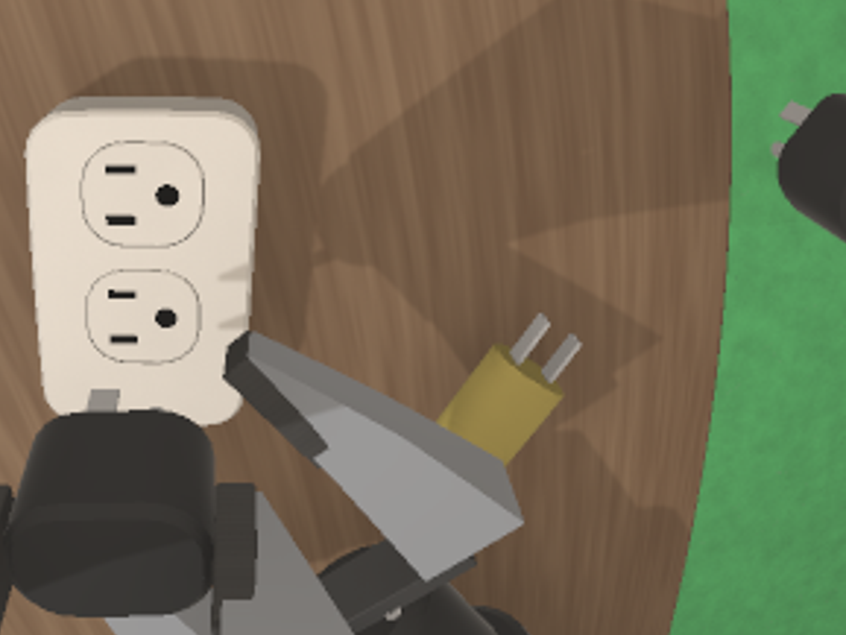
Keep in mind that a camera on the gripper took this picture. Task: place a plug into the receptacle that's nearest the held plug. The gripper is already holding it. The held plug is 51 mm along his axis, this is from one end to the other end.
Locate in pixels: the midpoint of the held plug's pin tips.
(130, 414)
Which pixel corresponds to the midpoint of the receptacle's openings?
(142, 317)
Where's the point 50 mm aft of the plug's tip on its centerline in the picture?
(107, 569)
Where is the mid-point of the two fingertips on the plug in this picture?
(115, 515)
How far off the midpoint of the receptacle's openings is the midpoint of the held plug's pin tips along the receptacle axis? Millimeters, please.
31.5 mm
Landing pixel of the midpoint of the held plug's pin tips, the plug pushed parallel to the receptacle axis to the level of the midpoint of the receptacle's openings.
(143, 349)
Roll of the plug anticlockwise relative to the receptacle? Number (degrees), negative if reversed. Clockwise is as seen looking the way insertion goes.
3
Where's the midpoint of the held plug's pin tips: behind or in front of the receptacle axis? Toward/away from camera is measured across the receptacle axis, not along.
behind
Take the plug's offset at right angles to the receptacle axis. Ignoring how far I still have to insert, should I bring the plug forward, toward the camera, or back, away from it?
I should bring it forward.
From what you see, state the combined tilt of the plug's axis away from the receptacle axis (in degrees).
1 degree
